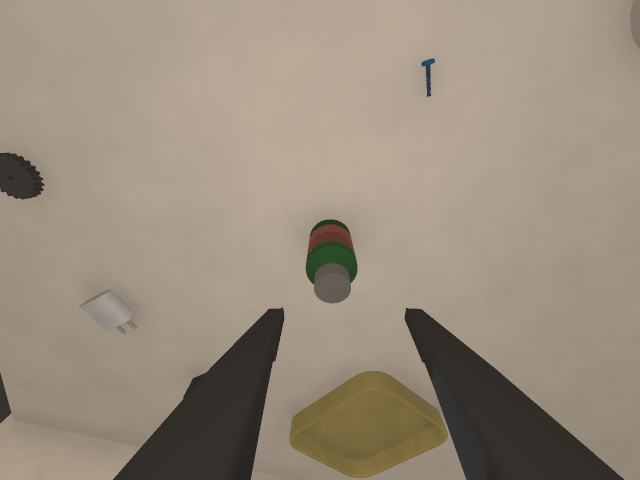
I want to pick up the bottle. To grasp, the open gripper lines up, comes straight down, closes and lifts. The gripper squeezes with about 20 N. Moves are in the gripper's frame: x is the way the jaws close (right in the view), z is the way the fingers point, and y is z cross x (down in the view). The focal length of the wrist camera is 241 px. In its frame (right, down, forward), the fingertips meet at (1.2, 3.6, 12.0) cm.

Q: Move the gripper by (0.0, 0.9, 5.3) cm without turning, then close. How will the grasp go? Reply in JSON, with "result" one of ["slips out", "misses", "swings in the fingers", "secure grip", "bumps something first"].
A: {"result": "misses"}

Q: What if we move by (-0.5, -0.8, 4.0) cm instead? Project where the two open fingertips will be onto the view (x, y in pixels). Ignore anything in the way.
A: (284, 259) and (379, 259)

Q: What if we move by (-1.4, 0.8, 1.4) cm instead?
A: (264, 306) and (370, 306)

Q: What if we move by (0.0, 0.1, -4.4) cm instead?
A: (264, 405) and (444, 407)

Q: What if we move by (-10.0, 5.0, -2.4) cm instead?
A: (89, 421) and (205, 423)

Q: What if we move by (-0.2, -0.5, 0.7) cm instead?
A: (282, 296) and (399, 296)

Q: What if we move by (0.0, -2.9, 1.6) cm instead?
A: (284, 246) and (402, 246)

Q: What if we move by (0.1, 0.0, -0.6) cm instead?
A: (283, 321) and (410, 321)

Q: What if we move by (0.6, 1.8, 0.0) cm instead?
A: (298, 339) and (412, 340)
